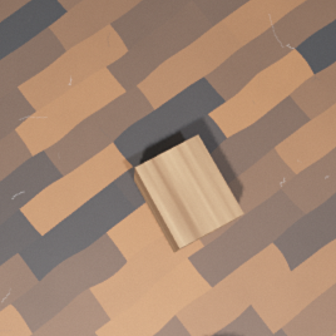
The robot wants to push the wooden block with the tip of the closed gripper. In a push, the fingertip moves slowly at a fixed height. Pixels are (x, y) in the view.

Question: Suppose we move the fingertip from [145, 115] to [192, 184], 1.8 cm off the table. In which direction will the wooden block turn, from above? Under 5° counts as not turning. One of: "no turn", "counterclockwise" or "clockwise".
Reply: clockwise
